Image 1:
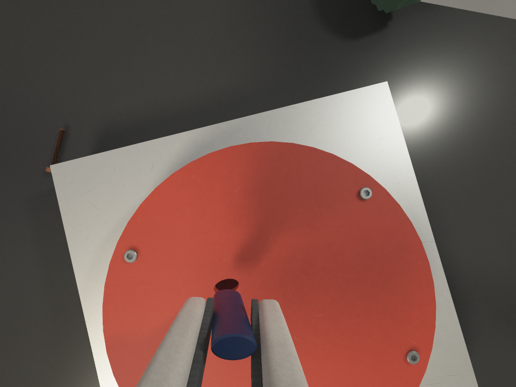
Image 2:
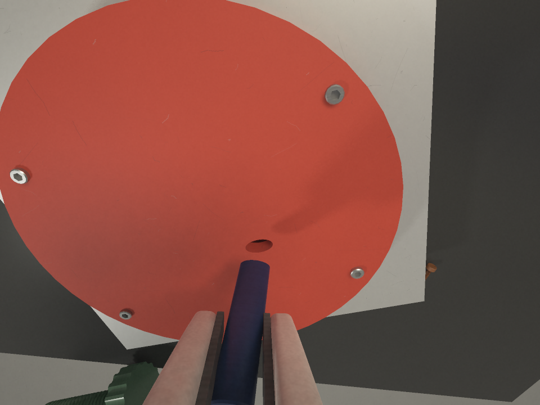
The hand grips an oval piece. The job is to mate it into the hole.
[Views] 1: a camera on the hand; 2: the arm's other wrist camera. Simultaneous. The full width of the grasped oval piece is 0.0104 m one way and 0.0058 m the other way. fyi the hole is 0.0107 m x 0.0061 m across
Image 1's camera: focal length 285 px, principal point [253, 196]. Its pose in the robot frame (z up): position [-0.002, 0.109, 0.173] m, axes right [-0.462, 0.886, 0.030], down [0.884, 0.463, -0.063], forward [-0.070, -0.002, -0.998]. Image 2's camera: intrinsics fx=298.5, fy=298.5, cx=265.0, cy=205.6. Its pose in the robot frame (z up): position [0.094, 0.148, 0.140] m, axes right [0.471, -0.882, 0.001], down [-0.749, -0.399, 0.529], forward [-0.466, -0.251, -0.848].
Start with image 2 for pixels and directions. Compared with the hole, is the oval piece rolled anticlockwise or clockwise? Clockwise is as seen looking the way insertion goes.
clockwise
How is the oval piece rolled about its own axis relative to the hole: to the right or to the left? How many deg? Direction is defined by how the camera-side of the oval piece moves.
right, 17 degrees
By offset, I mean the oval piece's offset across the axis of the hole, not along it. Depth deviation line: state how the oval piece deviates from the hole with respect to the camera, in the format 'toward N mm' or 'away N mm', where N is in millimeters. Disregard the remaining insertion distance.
toward 0.9 mm
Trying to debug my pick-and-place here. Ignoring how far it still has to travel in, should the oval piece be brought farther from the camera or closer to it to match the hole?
Farther
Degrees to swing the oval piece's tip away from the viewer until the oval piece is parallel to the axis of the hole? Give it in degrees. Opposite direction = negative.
2
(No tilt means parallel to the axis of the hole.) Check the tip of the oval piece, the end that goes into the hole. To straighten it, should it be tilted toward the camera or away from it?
Away from it
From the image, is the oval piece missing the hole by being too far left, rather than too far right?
Yes
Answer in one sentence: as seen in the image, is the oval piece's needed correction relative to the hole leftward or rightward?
Its needed correction is rightward.
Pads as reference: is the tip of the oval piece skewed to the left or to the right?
right
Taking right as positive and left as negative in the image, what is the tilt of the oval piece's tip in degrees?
5°
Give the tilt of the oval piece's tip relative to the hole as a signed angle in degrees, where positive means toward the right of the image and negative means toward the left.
+5°
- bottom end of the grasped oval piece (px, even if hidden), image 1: [227, 296]
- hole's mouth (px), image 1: [226, 286]
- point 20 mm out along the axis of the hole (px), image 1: [222, 301]
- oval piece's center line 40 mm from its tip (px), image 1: [233, 339]
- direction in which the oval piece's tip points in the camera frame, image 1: [-0.13, 0.09, 0.99]
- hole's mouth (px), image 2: [259, 246]
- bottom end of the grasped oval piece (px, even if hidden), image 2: [255, 265]
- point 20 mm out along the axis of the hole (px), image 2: [258, 285]
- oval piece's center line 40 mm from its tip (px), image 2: [234, 386]
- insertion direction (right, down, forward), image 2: [0.00, -0.53, 0.85]
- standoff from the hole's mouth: 11.4 mm
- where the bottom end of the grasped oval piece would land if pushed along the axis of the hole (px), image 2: [256, 244]
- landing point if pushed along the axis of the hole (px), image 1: [229, 288]
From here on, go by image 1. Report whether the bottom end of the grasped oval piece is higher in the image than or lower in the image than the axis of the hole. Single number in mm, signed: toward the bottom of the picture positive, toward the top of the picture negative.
0.9
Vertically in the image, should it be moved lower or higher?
Higher
